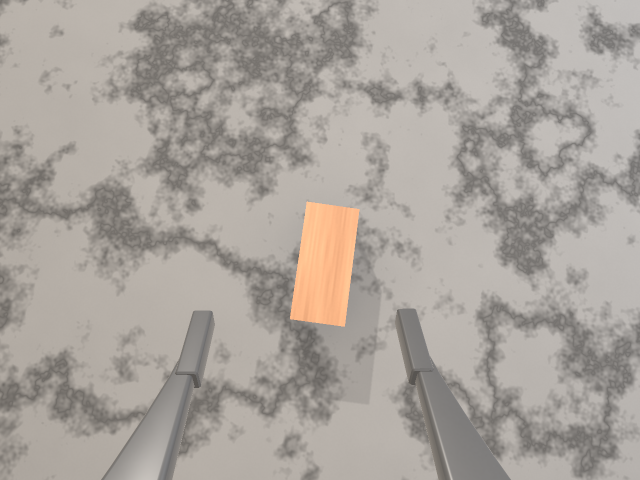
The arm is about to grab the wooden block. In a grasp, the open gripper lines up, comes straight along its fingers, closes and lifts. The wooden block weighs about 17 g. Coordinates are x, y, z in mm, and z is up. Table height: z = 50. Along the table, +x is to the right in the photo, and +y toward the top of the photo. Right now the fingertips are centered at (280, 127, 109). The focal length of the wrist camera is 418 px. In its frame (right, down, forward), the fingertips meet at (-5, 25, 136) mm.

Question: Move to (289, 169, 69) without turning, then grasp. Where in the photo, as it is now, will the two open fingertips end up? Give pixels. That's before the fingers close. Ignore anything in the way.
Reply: (259, 217) and (394, 216)

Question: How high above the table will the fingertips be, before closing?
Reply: 19 mm

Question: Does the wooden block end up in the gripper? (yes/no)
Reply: yes

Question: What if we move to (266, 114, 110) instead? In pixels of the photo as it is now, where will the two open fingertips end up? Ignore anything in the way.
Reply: (165, 360) and (352, 358)

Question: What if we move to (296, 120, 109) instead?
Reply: (263, 340) and (444, 338)
